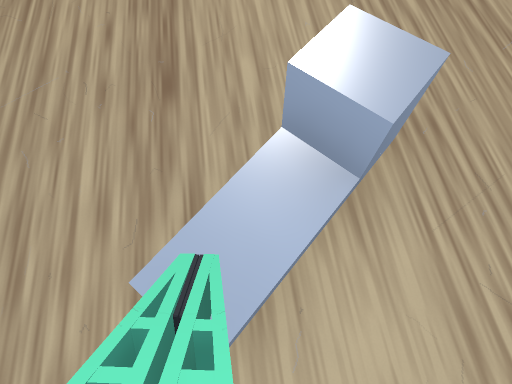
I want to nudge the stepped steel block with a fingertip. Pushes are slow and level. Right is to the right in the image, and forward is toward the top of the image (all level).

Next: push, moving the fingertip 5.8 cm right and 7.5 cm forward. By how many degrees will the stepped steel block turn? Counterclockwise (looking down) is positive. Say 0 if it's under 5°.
0

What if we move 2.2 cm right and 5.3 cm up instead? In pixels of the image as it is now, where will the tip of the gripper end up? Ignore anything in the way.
(273, 210)

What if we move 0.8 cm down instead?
(204, 276)

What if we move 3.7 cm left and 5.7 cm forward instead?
(119, 128)
